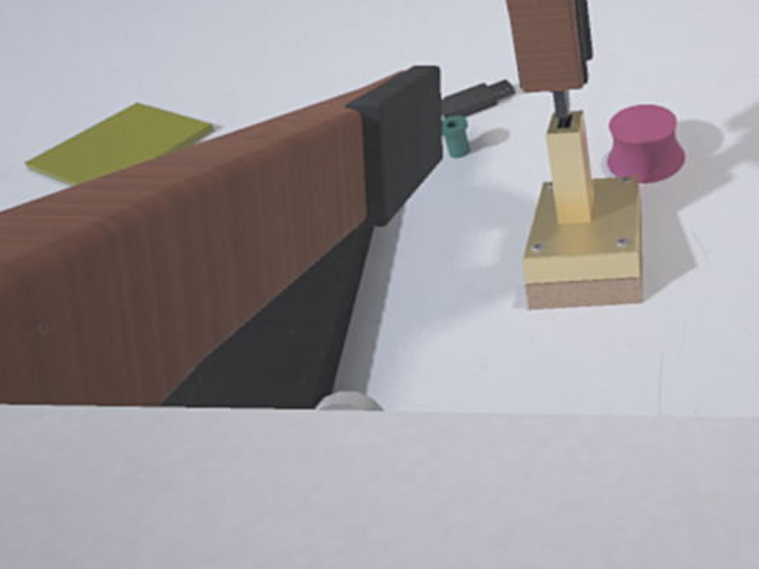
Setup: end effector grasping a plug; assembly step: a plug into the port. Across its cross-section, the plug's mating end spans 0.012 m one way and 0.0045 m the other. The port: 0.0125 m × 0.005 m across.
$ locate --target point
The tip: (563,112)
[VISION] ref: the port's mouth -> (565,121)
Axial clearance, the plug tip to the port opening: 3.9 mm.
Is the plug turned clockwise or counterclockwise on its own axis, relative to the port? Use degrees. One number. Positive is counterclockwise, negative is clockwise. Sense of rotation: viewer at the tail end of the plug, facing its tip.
0

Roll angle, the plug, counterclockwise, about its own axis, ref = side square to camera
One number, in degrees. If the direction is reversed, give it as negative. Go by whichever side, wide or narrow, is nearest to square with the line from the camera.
-9
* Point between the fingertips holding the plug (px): (558,71)
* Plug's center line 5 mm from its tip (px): (561,100)
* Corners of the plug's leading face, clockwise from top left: (559,106), (570,105), (567,118), (555,119)
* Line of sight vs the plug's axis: 66°
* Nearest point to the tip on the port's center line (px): (563,112)
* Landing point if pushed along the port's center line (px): (564,121)
